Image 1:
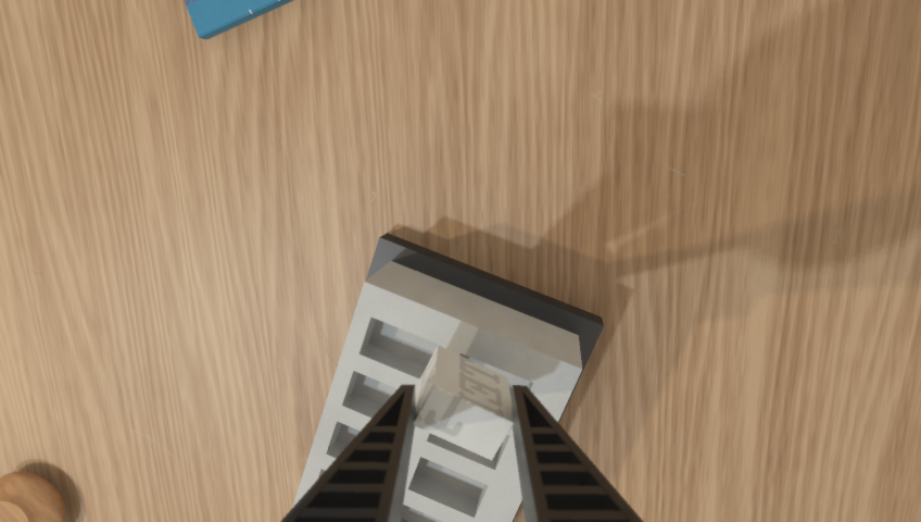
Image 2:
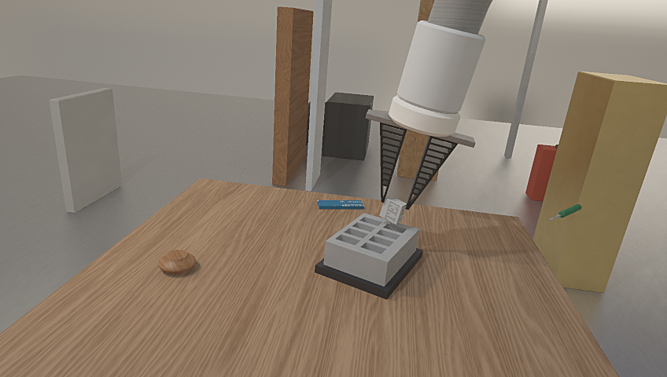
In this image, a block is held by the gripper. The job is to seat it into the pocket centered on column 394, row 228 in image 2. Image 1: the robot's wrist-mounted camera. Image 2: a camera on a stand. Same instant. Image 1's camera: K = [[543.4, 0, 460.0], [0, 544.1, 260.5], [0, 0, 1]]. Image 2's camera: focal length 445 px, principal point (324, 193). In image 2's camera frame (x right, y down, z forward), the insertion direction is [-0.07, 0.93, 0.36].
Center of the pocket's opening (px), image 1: (489, 386)
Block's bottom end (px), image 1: (463, 378)
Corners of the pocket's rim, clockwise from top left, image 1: (460, 353), (533, 382), (517, 419), (446, 390)
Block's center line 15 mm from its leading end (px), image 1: (463, 404)
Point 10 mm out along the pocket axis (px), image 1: (485, 401)
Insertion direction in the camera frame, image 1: [0.17, -0.23, 0.96]
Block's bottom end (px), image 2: (390, 218)
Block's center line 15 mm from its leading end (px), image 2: (393, 208)
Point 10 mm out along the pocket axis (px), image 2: (395, 220)
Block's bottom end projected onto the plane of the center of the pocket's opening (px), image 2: (389, 225)
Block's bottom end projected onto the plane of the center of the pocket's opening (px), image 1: (467, 366)

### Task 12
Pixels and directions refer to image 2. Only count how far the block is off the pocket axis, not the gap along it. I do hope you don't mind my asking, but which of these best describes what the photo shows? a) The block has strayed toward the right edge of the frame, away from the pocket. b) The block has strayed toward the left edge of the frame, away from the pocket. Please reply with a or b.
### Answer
b

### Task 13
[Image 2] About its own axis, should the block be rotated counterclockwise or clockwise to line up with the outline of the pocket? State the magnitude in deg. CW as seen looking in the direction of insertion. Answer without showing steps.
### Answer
7 deg counterclockwise

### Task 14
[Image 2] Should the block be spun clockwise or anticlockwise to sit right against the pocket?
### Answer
anticlockwise

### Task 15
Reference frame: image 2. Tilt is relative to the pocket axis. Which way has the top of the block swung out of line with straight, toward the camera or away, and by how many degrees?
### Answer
Toward the camera, 2°

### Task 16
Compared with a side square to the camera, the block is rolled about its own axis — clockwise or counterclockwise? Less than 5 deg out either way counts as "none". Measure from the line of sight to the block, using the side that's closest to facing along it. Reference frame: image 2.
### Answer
Clockwise

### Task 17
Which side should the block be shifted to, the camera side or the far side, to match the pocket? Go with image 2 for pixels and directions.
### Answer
The camera side, 6.2 mm.

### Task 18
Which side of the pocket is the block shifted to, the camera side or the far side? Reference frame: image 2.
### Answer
The far side, 6.2 mm.

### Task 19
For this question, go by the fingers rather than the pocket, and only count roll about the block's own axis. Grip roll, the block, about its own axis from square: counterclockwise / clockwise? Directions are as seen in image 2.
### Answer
Clockwise

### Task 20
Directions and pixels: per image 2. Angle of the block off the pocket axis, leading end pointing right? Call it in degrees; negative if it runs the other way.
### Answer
-9
